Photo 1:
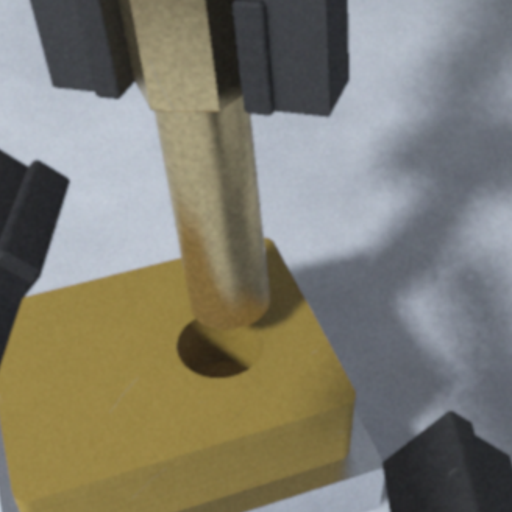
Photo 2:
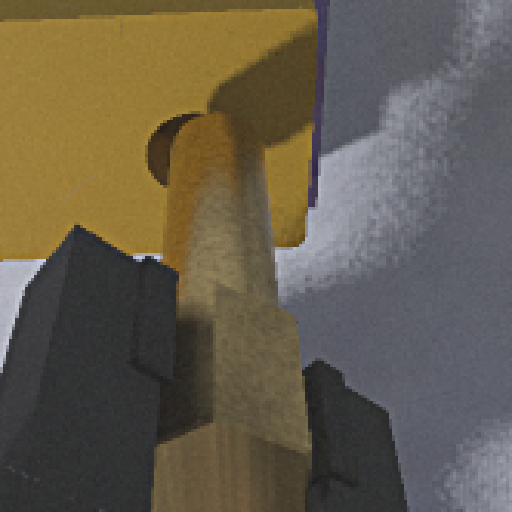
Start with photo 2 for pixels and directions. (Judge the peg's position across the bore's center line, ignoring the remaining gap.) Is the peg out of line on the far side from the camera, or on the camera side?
On the camera side, 4.4 mm.
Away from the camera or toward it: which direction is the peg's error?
Toward the camera.
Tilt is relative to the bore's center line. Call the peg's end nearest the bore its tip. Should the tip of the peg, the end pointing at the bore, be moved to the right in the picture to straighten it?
No
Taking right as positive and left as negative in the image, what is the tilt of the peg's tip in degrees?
2°
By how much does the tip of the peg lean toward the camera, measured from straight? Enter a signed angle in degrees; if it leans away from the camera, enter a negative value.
-5°
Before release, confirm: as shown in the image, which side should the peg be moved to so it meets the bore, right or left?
Left
